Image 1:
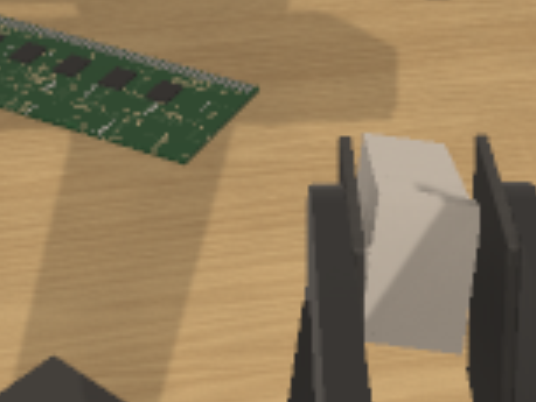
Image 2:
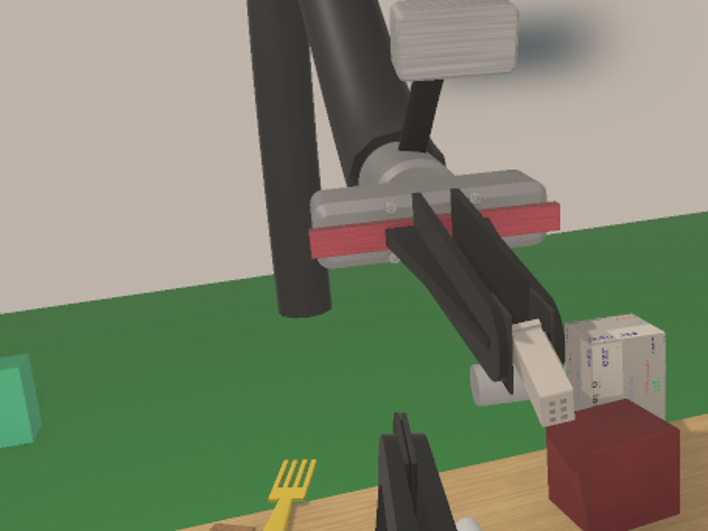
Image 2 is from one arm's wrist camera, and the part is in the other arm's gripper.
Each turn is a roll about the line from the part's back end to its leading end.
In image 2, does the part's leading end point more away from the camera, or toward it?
toward
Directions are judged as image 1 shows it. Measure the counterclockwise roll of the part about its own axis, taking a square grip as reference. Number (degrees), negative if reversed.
-8
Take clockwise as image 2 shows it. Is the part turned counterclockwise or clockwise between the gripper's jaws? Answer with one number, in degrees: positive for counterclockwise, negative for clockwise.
8
